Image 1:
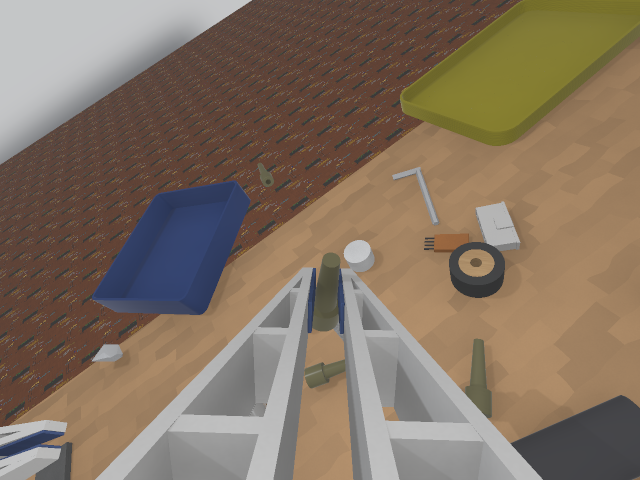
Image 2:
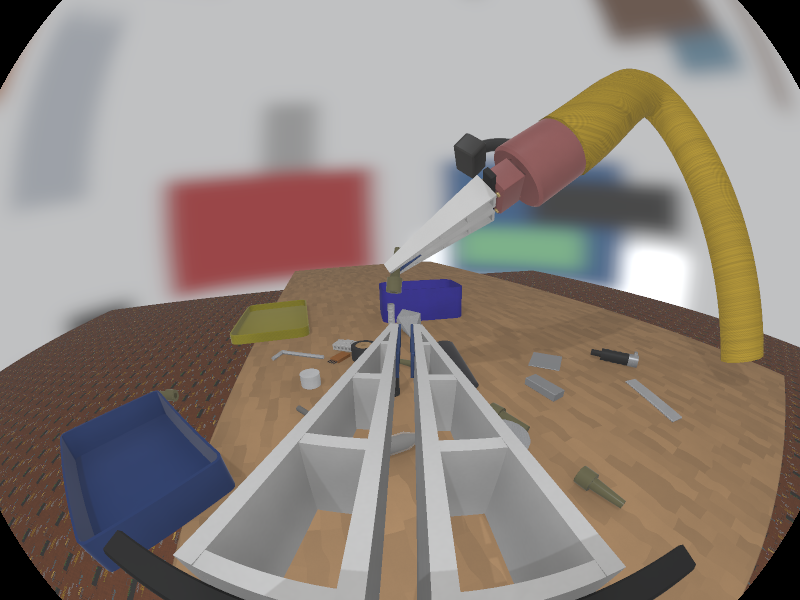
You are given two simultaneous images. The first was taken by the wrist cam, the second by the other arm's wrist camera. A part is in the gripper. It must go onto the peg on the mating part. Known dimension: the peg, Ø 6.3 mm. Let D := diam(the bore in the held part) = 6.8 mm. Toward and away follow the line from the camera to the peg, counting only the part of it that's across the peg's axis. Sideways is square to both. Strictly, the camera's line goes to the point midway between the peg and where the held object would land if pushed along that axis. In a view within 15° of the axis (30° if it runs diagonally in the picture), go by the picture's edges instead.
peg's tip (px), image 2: (390, 303)
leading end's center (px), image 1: (322, 316)
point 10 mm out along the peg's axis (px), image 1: (326, 310)
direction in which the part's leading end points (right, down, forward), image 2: [-0.09, 0.98, -0.16]
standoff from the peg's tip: 11.4 mm
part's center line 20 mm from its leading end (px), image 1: (326, 293)
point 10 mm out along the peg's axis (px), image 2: (390, 293)
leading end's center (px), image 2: (393, 292)
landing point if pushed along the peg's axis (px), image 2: (393, 304)
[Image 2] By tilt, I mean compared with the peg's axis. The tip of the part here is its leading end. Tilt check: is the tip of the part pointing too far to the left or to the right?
left
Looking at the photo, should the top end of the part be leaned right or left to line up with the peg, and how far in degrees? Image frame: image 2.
Left, 7.6°
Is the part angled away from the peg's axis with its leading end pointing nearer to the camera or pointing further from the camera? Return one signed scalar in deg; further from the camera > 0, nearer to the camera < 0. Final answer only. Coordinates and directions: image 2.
-23.0
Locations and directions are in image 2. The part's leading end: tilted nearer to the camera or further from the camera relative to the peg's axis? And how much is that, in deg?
nearer, 23.0 deg
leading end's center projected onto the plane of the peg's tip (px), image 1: (331, 326)
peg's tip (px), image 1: (333, 319)
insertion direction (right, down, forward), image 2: [0.03, 0.97, 0.24]
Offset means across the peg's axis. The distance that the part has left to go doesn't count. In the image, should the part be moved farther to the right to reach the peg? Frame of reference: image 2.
No
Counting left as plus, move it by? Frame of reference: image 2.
2.8 mm
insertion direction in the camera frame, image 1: [0.36, 0.58, 0.73]
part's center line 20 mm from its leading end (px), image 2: (395, 271)
